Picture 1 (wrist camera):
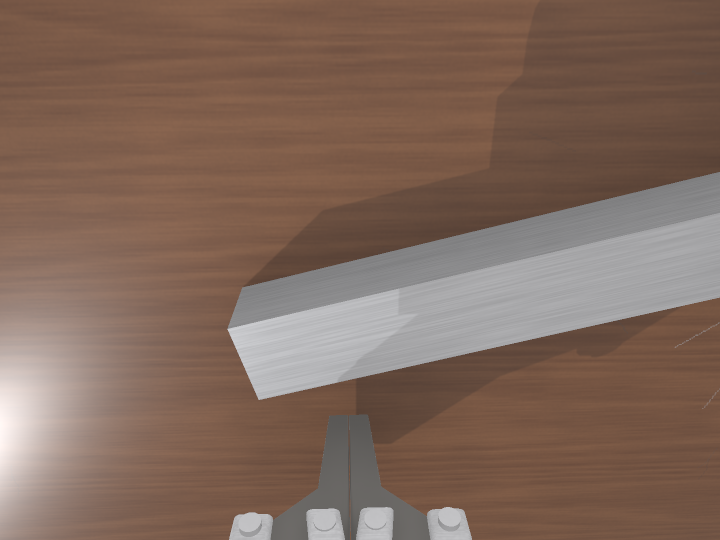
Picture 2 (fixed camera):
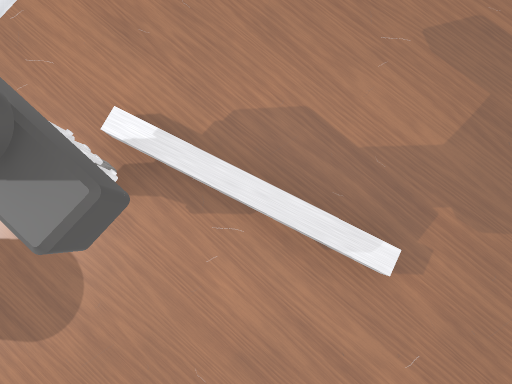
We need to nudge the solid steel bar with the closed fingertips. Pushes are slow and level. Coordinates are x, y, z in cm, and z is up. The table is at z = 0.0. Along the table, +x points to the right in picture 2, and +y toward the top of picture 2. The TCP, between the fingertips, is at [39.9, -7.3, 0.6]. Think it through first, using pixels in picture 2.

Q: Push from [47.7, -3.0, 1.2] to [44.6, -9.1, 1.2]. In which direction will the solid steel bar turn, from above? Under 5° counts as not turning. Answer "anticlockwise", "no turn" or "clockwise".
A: Center of mass: [247, 189]
Path: [205, 120] to [160, 201]
Looking along the push, its line passes 5.2 cm right of the center of mass.
Pushing on the right turns it counterclockwise.
Answer: anticlockwise
